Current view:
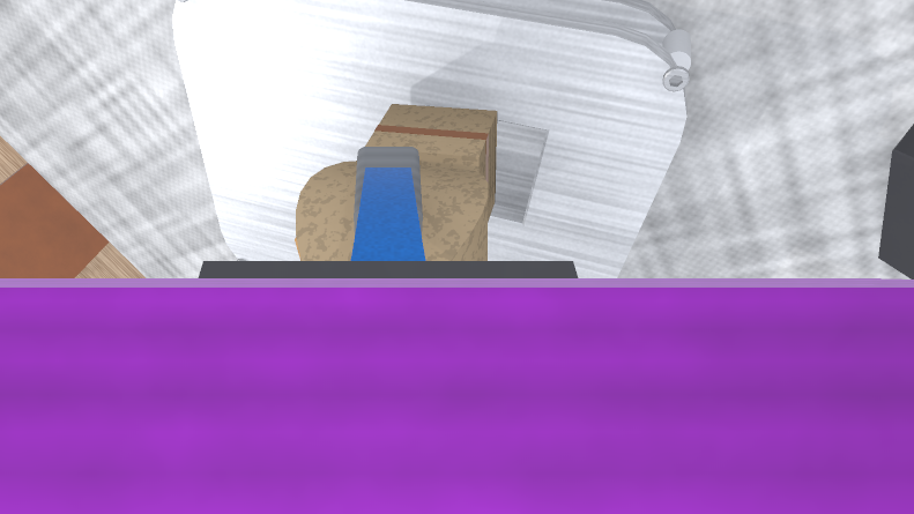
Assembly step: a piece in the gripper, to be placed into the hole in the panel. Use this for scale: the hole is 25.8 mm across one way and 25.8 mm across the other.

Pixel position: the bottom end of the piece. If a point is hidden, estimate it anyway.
(446, 151)
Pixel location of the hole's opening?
(477, 169)
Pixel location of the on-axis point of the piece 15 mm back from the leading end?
(427, 191)
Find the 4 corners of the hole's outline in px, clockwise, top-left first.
(427, 107), (546, 131), (521, 224), (419, 200)
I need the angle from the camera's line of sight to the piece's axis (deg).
36°
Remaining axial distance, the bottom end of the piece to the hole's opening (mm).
2.8 mm
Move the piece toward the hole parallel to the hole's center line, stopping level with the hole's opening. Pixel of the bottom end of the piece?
(449, 144)
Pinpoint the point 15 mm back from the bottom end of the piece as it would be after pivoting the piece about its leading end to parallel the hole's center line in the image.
(427, 191)
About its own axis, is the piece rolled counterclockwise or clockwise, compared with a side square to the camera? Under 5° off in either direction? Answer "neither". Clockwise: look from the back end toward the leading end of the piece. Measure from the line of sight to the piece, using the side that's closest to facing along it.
Counterclockwise
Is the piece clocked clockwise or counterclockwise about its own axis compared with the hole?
Counterclockwise
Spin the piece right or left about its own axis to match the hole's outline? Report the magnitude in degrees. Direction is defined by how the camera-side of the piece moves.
Right, 8°
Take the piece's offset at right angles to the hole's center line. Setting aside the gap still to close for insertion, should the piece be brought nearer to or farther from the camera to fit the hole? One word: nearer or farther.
farther
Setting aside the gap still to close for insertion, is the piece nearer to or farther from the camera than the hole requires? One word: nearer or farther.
nearer
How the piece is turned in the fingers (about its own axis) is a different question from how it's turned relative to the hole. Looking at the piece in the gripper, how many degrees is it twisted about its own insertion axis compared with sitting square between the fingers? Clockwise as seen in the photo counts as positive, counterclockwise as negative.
-7°
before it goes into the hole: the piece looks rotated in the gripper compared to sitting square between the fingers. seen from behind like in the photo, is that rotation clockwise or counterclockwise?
counterclockwise
